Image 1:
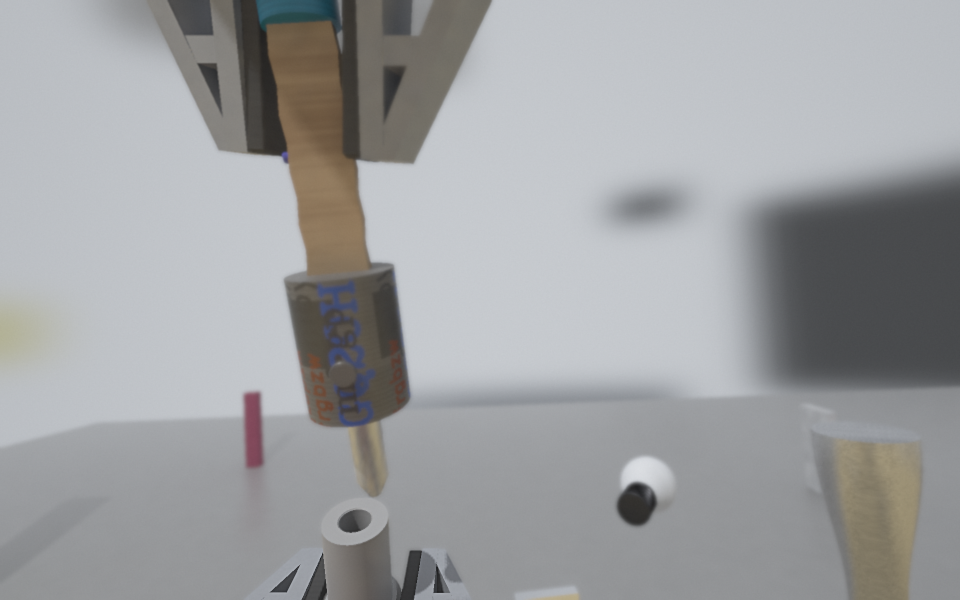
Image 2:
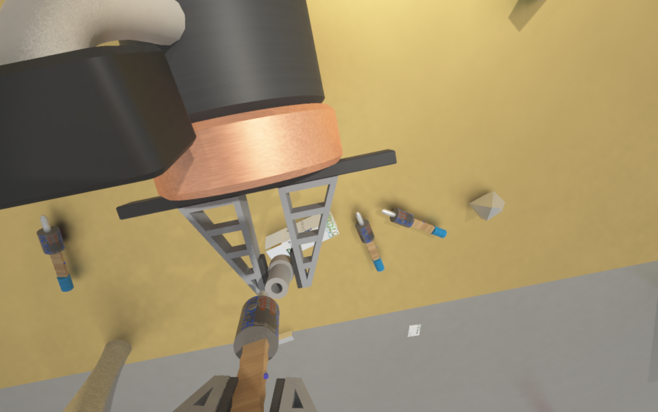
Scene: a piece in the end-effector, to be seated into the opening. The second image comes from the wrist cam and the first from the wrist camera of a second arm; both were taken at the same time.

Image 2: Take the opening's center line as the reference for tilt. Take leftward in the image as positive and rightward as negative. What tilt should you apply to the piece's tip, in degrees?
-5.6°
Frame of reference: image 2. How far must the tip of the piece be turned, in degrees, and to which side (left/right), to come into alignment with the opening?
5.6 degrees, right
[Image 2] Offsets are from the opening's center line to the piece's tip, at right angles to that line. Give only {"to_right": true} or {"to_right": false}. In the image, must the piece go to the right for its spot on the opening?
{"to_right": true}
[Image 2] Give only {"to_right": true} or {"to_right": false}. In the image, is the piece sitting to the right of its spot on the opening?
{"to_right": false}
